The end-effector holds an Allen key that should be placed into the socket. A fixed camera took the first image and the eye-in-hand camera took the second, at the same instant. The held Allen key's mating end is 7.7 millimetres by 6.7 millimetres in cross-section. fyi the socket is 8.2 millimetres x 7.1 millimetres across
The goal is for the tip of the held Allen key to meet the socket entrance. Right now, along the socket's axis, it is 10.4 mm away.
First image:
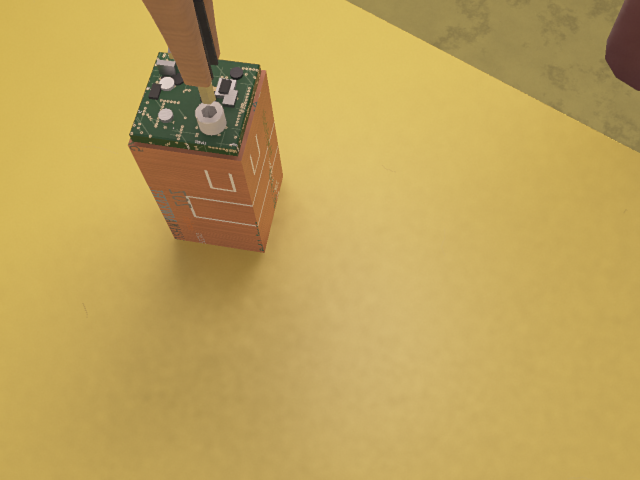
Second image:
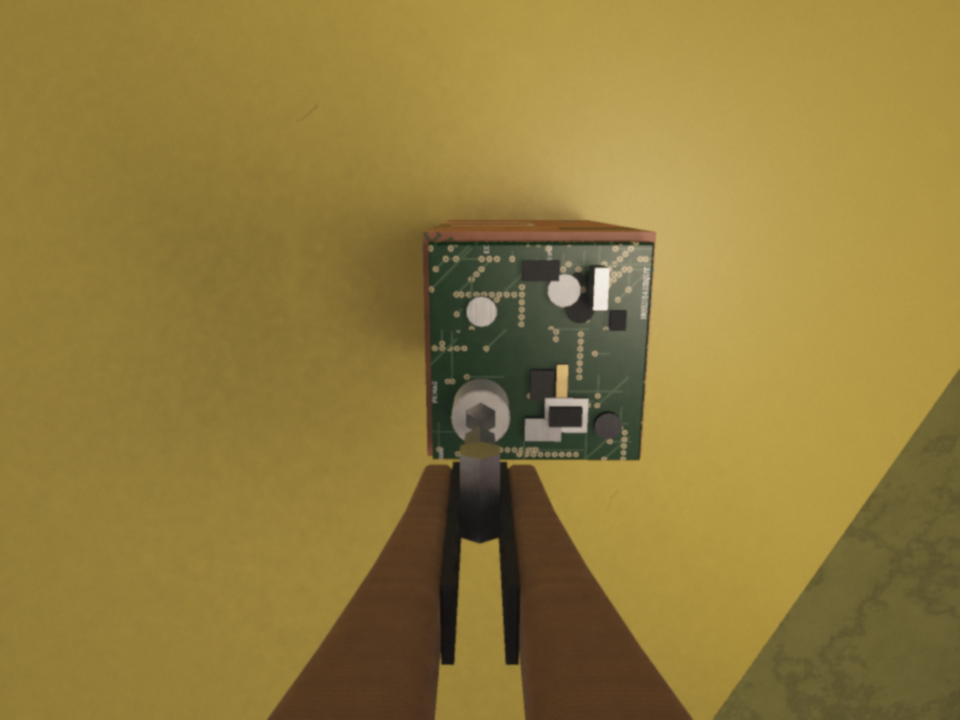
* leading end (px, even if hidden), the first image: [208, 99]
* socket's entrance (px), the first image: [209, 111]
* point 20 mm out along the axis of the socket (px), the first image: [201, 86]
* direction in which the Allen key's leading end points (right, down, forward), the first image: [0.04, 0.45, 0.89]
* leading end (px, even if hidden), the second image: [479, 441]
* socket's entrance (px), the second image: [480, 418]
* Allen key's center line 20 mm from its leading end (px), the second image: [479, 480]
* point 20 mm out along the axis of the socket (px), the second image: [479, 451]
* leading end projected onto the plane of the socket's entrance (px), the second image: [480, 425]
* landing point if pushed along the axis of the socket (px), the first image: [212, 112]

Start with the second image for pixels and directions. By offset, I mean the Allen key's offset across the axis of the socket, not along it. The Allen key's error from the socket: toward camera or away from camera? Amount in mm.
Away from camera, 1.6 mm.

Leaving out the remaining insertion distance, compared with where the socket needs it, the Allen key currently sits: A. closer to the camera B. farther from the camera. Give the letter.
B
